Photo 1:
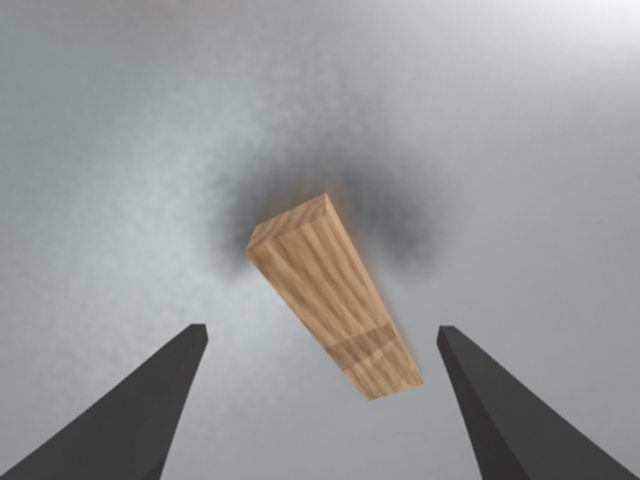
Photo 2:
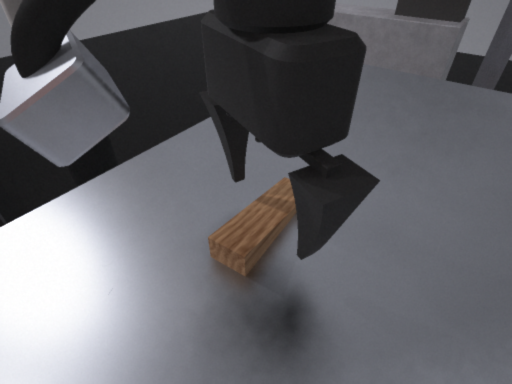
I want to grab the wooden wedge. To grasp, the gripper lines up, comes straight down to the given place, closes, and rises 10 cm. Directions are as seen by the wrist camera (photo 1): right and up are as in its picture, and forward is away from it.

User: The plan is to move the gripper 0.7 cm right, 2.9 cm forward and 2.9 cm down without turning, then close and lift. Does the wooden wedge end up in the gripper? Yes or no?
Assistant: No
